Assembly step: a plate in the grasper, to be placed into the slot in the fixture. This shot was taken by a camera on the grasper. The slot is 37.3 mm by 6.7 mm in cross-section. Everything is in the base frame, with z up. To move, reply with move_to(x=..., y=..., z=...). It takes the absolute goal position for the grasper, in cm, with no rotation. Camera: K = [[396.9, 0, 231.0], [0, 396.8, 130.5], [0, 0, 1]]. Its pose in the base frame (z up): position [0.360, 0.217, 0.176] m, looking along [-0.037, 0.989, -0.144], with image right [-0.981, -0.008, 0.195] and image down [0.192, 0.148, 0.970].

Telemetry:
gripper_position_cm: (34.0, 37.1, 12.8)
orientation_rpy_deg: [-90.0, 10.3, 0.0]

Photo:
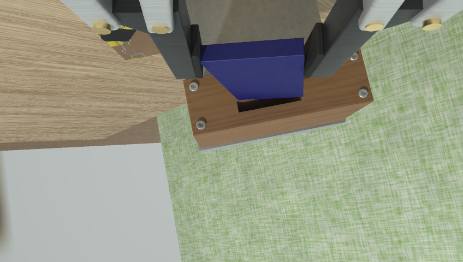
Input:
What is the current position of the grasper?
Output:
(34.0, 37.1, 12.8)
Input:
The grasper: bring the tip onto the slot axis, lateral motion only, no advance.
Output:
move_to(x=34.1, y=37.1, z=13.1)
